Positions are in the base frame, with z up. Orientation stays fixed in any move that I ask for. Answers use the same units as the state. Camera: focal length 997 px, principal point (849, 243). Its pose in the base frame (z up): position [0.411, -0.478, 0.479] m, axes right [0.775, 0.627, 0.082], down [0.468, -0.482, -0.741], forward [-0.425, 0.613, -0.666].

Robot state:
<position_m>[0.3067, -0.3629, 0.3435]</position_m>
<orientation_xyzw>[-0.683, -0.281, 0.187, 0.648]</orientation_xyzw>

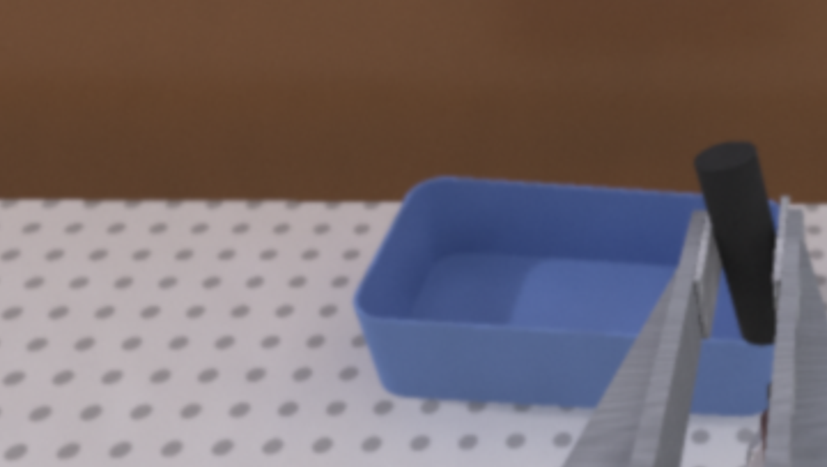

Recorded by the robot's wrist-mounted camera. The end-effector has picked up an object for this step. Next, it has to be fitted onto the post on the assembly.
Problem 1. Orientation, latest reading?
[-0.683, -0.281, 0.187, 0.648]

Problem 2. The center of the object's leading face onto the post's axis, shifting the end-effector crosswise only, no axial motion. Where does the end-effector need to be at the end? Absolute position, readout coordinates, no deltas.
[0.3072, -0.3642, 0.3436]
